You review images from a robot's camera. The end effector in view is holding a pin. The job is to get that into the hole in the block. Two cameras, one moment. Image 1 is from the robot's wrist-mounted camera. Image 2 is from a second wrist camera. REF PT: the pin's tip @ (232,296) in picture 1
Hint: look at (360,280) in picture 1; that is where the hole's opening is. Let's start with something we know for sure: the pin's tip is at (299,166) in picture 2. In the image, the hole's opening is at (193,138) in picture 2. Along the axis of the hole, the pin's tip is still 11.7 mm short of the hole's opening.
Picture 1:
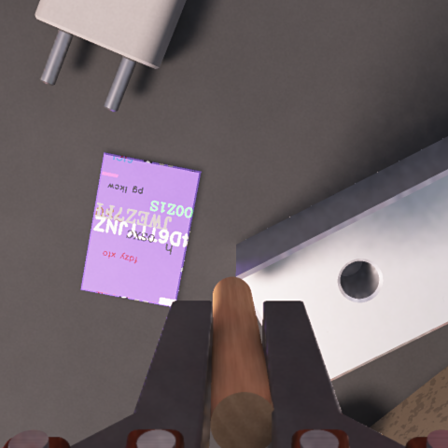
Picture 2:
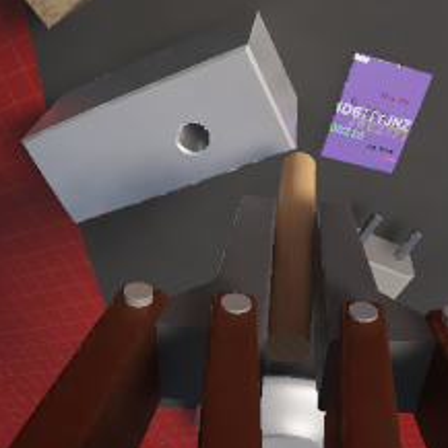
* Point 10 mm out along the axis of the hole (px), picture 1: (367,291)
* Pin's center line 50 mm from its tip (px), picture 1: (240,380)
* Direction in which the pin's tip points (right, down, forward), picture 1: [-0.03, -0.12, 0.99]
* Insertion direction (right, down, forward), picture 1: [0.00, -0.13, 0.99]
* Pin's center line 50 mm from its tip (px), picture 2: (289,291)
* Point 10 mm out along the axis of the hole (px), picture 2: (187,155)
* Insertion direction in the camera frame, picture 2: [0.01, -0.42, 0.91]
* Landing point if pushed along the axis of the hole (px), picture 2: (299,146)
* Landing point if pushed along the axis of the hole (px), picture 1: (232,282)
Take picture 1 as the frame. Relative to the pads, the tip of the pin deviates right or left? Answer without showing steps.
Left
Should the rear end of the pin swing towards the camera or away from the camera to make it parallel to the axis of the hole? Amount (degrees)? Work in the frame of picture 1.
0°
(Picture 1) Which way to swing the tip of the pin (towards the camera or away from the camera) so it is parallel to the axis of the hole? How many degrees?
0°
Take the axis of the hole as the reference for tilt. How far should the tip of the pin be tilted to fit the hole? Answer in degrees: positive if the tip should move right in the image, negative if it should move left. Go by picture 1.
+2°
